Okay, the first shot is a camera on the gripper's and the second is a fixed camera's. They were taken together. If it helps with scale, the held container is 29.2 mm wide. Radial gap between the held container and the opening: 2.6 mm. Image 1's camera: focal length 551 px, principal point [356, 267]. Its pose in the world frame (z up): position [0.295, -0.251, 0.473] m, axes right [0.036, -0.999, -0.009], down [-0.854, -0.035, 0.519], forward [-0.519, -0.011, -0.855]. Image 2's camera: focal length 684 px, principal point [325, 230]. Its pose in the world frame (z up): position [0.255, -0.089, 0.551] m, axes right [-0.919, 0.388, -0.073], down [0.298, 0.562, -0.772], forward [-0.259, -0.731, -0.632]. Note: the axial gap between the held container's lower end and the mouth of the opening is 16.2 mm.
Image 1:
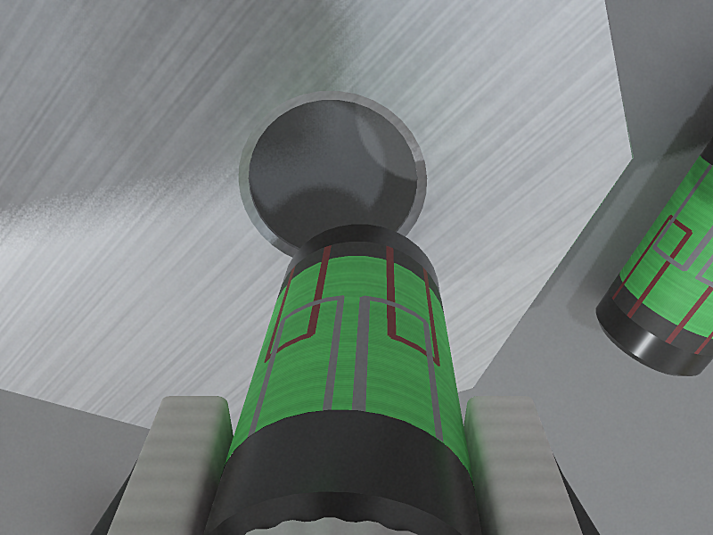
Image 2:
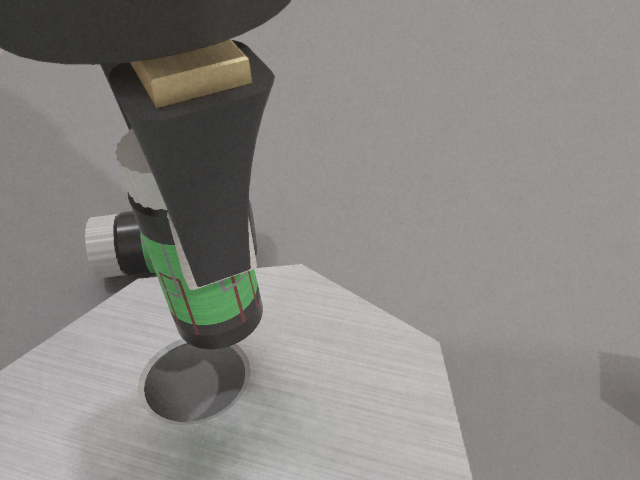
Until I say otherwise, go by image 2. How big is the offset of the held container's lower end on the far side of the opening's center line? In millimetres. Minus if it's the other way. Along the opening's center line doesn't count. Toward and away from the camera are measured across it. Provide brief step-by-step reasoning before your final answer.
Image 2: leading end at [220, 318], opening at [194, 377]
Image 1: leading end at [361, 289], opening at [332, 186]
Let g be the gap along the axis, d the offset away from image 2's camera, and s the offset to the right in image 2
s ≈ 13.5 mm
In image 2 it looks 15.7 mm out along the axis: 0.66 g + 0.75 d - 0.03 s = 15.7
In image 1 it looks 7.6 mm across the axis (right is positive): 1.0 d + 0.02 s = 7.6
Solving: g = 16.1 mm, d = 7.3 mm
Final answer: 7.3
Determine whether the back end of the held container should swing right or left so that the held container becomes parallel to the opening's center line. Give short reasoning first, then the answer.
Leading end at [220, 318]
10 mm back along its center line: [214, 298]
If it were straight, that would be at [215, 297]
The difference has a component of 1.2 px left
At about 3.12 px/mm, that's 1.2 / 3.12 = 0.4 mm
Its back end leans asin(0.4 / 10) = 2° that way, so its leading end points right
Final answer: Right
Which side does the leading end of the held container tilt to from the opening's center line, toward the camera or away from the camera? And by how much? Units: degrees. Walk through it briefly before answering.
If it were straight, the held container would be seen about 45° from end-on
It's seen about 43° from end-on
Its back end leans 45 - 43 = 2° toward the camera, so its leading end points away from the camera
Final answer: Away, 2°
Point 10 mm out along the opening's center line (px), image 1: [330, 207]
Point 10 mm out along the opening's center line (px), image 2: [188, 357]
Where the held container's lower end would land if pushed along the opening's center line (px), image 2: [228, 350]
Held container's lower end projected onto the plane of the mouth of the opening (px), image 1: [361, 248]
